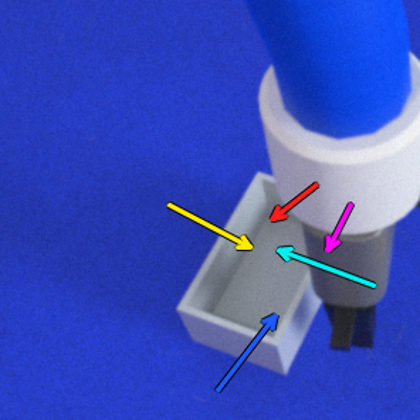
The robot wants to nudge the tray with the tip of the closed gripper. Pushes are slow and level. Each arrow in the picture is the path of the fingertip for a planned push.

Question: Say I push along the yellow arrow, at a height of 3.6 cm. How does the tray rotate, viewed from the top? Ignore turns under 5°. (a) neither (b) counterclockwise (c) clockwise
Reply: a
